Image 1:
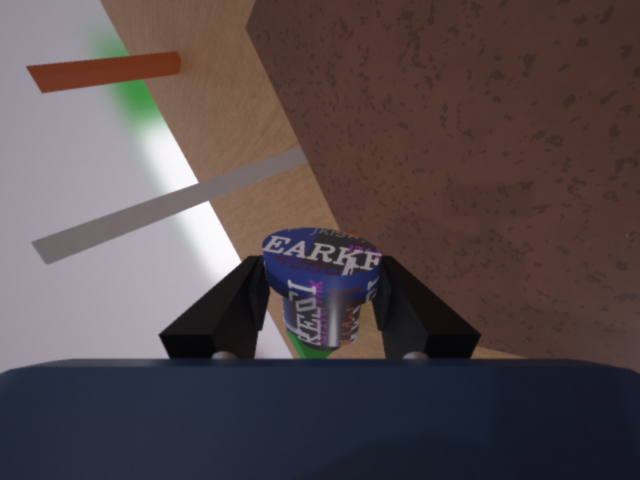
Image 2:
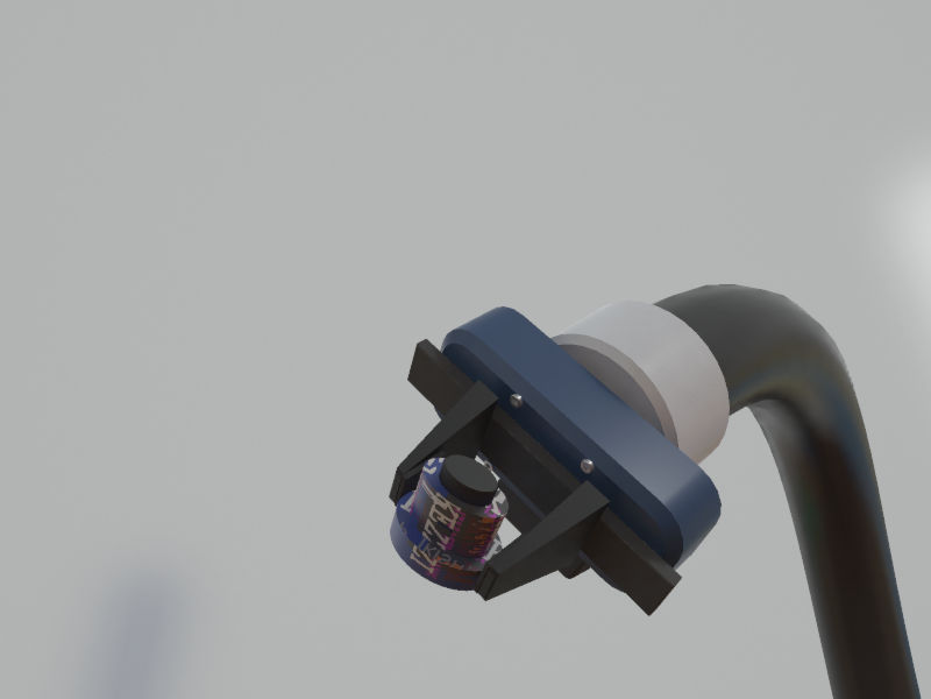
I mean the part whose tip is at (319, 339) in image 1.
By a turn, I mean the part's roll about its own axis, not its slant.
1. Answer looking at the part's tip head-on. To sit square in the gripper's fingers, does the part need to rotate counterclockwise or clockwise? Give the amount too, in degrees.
clockwise, 17°
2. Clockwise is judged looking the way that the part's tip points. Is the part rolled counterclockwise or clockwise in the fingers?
clockwise
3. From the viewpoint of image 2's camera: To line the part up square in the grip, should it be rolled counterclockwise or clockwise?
clockwise
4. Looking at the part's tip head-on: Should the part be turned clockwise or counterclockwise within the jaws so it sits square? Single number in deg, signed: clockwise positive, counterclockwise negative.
17
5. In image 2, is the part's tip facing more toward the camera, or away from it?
toward
